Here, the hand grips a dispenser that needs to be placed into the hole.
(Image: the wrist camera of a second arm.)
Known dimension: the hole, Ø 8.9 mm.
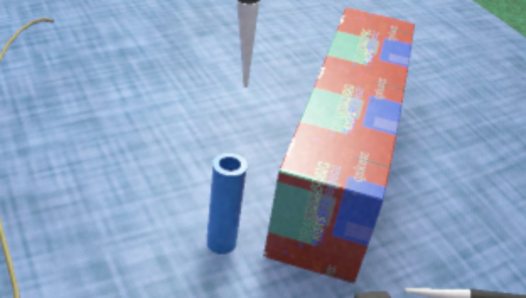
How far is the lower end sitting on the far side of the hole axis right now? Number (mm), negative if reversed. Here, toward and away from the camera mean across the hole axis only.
-12.0
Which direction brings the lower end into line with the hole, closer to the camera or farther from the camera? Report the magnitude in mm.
12.0 mm farther
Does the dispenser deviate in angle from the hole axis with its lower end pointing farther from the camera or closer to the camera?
closer
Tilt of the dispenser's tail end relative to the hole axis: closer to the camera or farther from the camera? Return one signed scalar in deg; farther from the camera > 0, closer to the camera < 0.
14.3
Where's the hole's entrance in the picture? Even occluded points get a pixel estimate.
(230, 163)
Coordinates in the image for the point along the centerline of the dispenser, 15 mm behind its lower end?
(246, 43)
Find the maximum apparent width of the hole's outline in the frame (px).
23
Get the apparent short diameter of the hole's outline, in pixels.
15
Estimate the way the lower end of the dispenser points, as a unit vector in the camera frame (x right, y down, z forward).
[0.01, 0.91, 0.42]
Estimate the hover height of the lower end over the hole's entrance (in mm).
44.2
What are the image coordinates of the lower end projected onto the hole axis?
(239, 67)
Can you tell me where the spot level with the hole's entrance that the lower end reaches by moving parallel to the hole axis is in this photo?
(234, 185)
